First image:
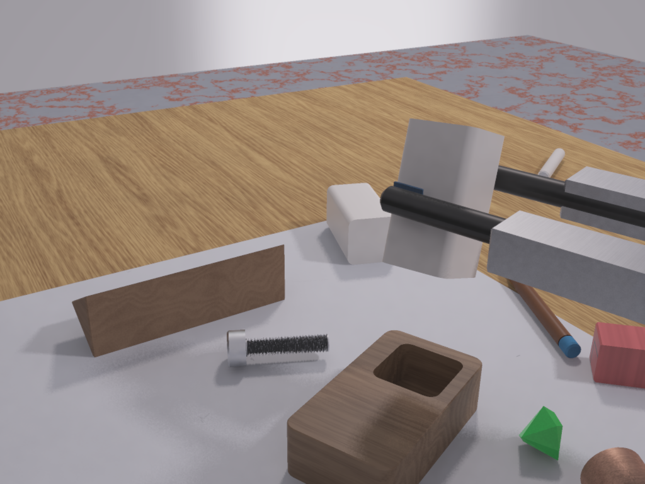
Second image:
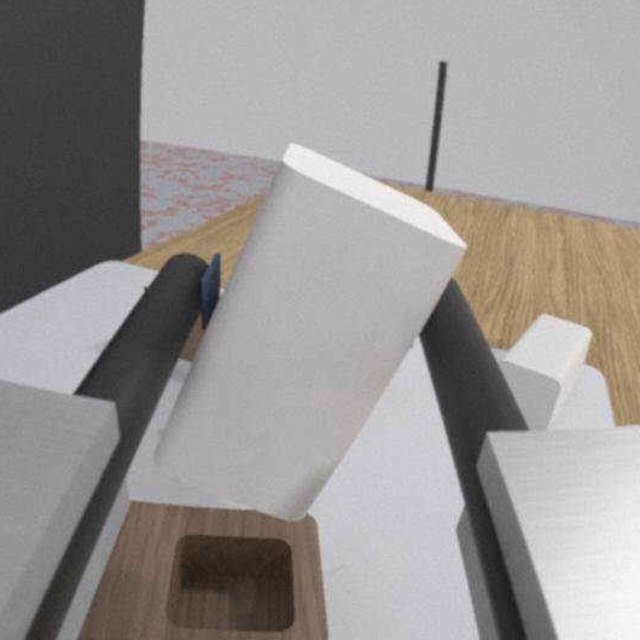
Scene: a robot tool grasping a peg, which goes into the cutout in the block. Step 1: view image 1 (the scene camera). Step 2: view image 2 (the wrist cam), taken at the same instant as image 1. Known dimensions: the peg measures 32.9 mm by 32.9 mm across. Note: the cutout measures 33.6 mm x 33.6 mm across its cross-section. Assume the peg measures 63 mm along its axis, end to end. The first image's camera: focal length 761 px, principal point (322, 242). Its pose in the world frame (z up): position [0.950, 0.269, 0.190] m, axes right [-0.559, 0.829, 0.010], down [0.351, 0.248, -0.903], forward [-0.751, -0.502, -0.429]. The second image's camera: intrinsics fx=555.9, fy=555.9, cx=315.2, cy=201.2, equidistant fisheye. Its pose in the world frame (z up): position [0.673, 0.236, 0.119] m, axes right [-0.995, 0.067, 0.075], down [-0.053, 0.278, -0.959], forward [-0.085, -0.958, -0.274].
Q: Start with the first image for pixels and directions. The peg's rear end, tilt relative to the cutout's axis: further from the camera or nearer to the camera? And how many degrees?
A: 20.0° further
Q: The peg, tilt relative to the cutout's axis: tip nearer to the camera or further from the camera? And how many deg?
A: 20.0° nearer
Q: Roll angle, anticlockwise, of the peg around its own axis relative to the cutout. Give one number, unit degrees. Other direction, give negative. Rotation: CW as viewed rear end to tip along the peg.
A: -5.3
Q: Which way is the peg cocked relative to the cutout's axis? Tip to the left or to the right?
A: left
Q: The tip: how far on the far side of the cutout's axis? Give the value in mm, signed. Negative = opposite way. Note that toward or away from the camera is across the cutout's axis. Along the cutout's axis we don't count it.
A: 2
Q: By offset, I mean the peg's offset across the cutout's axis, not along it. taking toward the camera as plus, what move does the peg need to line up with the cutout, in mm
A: +2 mm
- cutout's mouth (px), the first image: (418, 368)
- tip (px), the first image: (429, 269)
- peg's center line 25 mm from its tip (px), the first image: (440, 213)
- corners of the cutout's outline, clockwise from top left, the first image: (368, 374), (403, 341), (466, 363), (434, 399)
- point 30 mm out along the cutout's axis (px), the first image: (422, 313)
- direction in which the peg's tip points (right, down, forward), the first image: [-0.18, 0.98, 0.11]
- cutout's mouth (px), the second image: (231, 580)
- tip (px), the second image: (238, 449)
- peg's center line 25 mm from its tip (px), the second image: (284, 360)
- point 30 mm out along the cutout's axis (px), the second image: (229, 512)
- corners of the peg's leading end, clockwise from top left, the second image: (184, 382), (309, 433), (306, 527), (147, 466)
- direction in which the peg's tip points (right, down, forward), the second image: [-0.42, 0.89, 0.19]
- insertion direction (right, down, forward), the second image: [-0.07, 0.96, 0.27]
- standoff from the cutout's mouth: 52 mm
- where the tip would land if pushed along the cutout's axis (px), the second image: (239, 582)
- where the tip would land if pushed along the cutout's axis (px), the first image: (421, 367)
